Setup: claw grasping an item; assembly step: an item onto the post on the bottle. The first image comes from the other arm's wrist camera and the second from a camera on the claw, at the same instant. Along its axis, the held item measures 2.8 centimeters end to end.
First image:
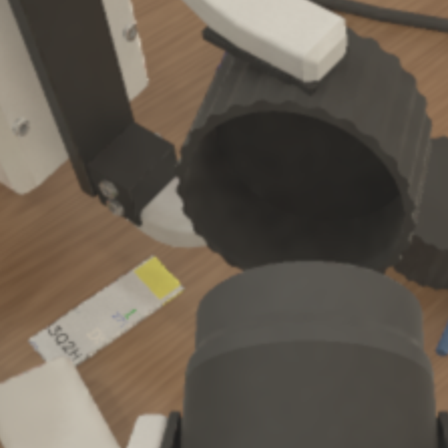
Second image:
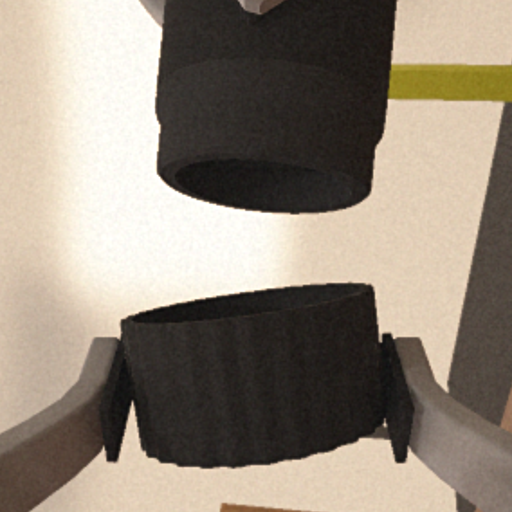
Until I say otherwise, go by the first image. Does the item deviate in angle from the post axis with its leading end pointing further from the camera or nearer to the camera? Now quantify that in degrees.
nearer, 13°
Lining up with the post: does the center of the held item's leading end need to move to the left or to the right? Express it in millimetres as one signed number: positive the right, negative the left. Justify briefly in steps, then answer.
Leading end at x=293, y=208, post at x=309, y=316
Gap along the axis ≈ 26.3 mm
Pushed straight on, it lands at x=292, y=314
Its miss has a component of 16.6 px to the left
Scale that way ≈ 4.66 px/mm
Offset = 16.6 / 4.66 = 3.6 mm
So: 3.6
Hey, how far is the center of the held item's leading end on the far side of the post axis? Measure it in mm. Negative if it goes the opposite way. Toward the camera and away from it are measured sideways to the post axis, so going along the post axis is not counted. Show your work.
The first image: leading end at x=293, y=208, post at x=309, y=316
The second image: leading end at x=246, y=302, post at x=262, y=187
Let g be the gap along the axis, d the offset away from the first image's camera, and s the offset to the right in the first image
s ≈ -3.6 mm
In the first image it looks 24.0 mm out along the axis: 0.89 g - 0.45 d - 0.01 s = 24.0
In the second image it looks -1.2 mm across the axis (right is positive): 1.0 d + 0.03 s = -1.2
Solving: g = 26.4 mm, d = -1.1 mm
So: -1.1
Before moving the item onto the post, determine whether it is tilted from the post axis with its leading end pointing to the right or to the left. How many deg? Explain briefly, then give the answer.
Leading end at x=293, y=208
20 mm back along its center line: x=312, y=151
If it were straight, that would be at x=294, y=135
The difference has a component of 18.1 px to the right
At about 4.25 px/mm, that's 18.1 / 4.25 = 4.3 mm
Its tail end leans asin(4.3 / 20) = 12° that way, so its leading end points to the left
So: left, 12°
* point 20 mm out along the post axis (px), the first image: x=309, y=235
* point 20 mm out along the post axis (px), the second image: x=254, y=276
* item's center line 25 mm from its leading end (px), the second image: x=261, y=412
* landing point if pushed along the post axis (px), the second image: x=258, y=182
